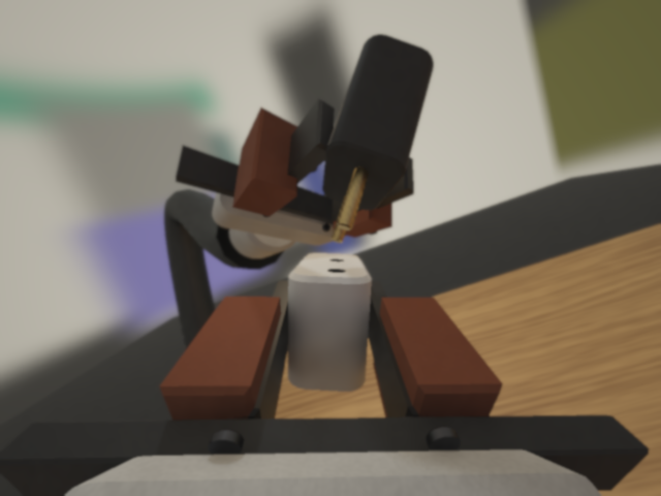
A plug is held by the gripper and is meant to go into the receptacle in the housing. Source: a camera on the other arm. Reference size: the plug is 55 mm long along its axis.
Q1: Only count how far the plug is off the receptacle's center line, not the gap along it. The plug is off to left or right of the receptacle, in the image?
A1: Right
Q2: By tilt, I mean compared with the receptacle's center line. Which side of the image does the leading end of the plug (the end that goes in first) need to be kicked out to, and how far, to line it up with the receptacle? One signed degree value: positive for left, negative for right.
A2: -15°
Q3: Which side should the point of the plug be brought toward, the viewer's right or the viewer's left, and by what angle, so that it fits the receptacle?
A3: The viewer's right, 15°
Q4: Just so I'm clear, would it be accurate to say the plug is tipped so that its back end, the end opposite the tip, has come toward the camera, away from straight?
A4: No
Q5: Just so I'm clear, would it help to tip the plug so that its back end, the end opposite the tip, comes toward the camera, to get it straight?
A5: Yes
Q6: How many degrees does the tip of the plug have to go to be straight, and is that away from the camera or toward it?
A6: 19°, away from the camera
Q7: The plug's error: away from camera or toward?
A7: Toward the camera.
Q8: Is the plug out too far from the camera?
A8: No
